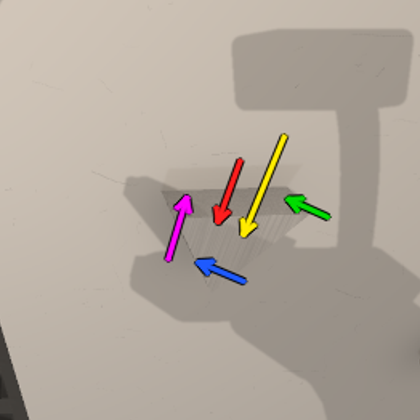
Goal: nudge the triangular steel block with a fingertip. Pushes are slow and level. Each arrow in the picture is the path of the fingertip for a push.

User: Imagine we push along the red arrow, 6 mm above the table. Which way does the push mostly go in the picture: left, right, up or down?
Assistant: down

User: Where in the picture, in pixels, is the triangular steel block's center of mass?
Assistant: [222, 229]

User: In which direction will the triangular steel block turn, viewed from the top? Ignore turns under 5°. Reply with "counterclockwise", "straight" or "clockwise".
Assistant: straight
